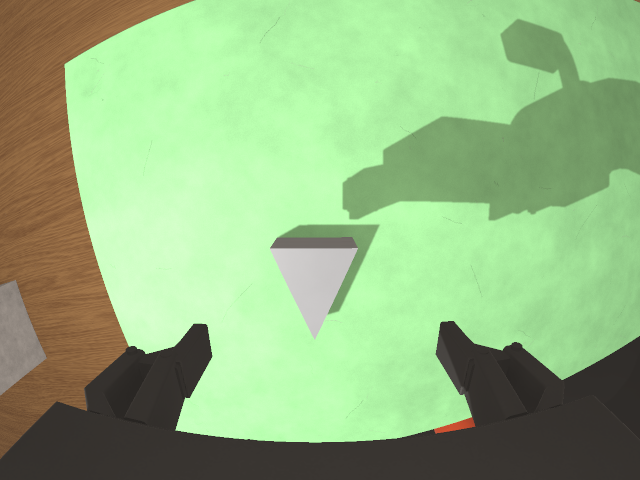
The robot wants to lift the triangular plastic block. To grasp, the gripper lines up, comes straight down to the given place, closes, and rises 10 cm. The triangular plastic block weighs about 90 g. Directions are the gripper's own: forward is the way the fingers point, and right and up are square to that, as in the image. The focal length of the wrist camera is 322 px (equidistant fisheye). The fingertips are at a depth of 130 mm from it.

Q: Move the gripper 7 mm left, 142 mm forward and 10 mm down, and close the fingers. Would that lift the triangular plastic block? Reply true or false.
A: true

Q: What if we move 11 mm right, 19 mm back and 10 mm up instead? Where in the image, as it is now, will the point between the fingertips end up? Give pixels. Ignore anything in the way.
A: (355, 344)

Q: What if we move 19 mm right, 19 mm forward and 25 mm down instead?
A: (361, 366)
